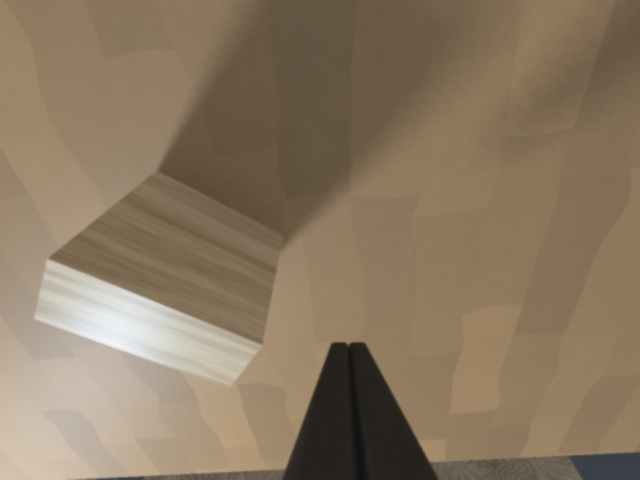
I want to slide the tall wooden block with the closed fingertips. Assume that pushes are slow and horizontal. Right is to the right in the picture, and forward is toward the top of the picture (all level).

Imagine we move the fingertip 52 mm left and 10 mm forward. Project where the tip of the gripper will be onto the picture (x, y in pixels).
[204, 332]

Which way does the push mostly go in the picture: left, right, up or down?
left

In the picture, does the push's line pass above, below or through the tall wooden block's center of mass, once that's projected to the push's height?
Below it

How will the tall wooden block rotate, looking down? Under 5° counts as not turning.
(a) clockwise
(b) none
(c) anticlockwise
a
